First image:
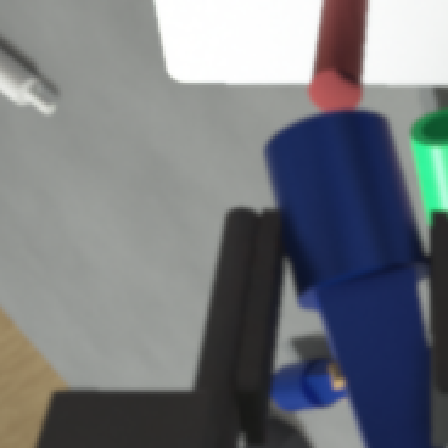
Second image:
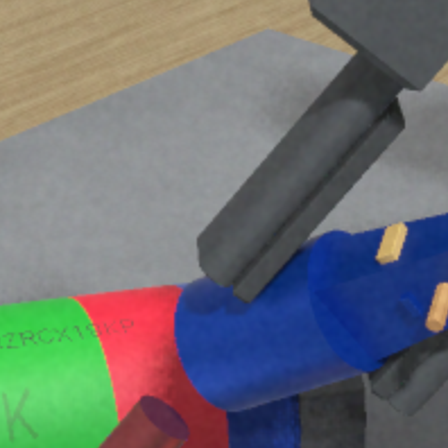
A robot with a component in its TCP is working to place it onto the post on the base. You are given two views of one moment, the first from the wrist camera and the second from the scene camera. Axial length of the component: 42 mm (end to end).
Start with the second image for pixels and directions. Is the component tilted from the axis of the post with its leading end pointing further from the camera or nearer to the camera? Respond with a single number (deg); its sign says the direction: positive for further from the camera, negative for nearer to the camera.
21

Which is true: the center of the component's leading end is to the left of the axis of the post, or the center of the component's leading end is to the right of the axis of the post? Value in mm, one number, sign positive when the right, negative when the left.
-0.8

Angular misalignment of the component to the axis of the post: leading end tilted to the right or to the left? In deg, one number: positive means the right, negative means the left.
-24

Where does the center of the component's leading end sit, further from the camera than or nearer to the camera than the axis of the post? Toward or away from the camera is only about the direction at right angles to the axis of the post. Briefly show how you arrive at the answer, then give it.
The second image: leading end at [218, 344], post at [164, 417]
The first image: leading end at [326, 137], post at [335, 92]
Let g be the gap along the axis, d the offset away from the second image's camera, and s the offset to the right in the second image
s ≈ -0.8 mm
In the second image it looks 10.6 mm out along the axis: 0.92 g + 0.4 d = 10.6
In the first image it looks 5.8 mm out along the axis: 0.61 g - 0.77 d + 0.18 s = 5.8
Solving: g = 11.1 mm, d = 1.0 mm
Final answer: Further
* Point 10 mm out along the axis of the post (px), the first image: [330, 140]
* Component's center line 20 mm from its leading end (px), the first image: [365, 288]
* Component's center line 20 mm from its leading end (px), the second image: [353, 300]
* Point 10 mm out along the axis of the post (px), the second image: [215, 358]
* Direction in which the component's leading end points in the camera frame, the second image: [-0.77, 0.22, 0.60]
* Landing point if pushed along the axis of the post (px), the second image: [162, 410]
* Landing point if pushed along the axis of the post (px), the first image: [332, 84]

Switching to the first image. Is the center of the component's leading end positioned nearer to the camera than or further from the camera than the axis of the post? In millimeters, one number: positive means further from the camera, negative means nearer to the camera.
-1.2

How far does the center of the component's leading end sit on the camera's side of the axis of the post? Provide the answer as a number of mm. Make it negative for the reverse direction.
1.2

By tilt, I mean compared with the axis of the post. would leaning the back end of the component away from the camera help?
no
